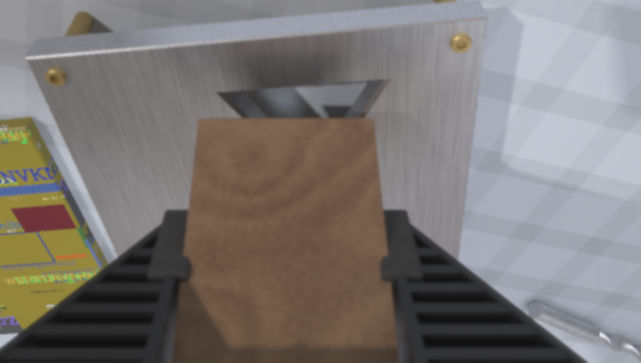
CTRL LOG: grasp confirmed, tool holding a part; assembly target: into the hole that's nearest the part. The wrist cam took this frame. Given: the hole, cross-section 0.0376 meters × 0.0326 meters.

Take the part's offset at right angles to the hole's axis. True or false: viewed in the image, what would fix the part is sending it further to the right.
True
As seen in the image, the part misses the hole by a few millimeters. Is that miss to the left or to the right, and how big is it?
To the left, 5.0 mm
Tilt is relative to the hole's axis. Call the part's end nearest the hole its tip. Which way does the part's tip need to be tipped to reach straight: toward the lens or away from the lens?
Away from the lens, by 13.1°.
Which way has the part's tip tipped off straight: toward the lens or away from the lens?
Toward the lens, by 13.1°.
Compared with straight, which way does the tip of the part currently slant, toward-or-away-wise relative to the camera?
Toward the camera
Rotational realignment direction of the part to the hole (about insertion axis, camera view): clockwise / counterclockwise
counterclockwise
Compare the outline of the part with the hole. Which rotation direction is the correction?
Counterclockwise
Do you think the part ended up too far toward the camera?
Yes
